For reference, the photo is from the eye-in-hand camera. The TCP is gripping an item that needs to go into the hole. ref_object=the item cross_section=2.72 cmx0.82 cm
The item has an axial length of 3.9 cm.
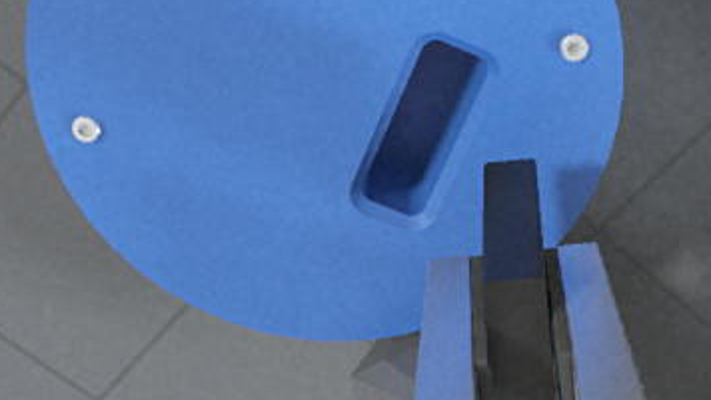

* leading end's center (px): x=517, y=240
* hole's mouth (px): x=423, y=135
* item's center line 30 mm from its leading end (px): x=520, y=336
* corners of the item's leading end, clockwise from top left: x=482, y=162, x=536, y=157, x=549, y=313, x=499, y=317
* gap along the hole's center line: 1.5 cm
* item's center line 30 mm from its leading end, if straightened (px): x=527, y=339
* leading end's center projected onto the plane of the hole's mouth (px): x=512, y=198
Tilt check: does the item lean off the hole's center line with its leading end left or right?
right
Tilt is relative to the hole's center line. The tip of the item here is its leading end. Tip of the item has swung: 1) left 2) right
2
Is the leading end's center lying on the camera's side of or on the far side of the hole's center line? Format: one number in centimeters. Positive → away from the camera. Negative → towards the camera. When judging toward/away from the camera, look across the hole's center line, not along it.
1.2
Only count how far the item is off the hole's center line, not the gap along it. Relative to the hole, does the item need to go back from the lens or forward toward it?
Forward toward the lens, 12 mm.
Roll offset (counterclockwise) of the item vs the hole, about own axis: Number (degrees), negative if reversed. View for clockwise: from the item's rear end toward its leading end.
30
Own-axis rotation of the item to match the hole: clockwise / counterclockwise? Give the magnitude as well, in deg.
clockwise, 30°
